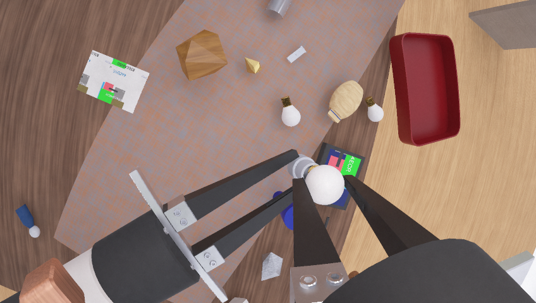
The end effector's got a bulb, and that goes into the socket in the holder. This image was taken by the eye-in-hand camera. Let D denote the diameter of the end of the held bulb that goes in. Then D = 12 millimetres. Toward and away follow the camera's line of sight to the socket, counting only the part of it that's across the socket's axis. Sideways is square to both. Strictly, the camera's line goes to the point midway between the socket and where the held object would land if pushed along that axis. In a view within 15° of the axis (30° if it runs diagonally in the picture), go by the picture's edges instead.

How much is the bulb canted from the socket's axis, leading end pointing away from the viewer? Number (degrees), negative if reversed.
+10.3

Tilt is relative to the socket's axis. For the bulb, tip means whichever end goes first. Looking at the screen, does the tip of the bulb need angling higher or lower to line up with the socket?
Lower
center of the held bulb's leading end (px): x=315, y=172
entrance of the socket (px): x=312, y=174
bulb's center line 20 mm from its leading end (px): x=322, y=181
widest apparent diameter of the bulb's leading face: 16 px
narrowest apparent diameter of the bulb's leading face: 15 px
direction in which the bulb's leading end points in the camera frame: [-0.04, -0.20, 0.98]
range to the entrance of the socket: 19.8 cm
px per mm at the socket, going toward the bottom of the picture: 1.4
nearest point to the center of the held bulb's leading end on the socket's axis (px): x=314, y=176
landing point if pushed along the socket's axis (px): x=313, y=171
